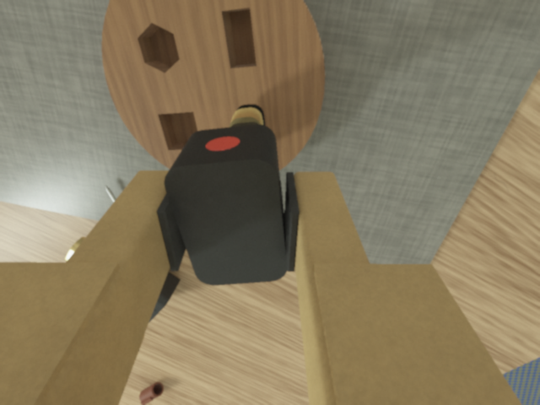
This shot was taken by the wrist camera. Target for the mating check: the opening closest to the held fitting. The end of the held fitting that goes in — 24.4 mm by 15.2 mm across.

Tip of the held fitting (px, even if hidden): (249,130)
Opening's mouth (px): (251,127)
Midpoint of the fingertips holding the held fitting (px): (237,199)
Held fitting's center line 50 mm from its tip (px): (241,176)
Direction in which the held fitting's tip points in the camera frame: [0.00, -0.55, 0.84]
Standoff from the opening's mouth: 5.3 mm
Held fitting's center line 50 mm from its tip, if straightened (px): (221,171)

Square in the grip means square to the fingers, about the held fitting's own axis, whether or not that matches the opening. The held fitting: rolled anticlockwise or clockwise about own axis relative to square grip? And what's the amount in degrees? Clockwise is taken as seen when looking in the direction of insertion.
Anticlockwise, 7°

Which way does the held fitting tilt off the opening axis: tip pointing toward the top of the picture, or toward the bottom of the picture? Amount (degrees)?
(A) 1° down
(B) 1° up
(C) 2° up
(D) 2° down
C

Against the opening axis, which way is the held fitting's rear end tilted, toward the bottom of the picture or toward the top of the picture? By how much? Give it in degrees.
Down, 2°
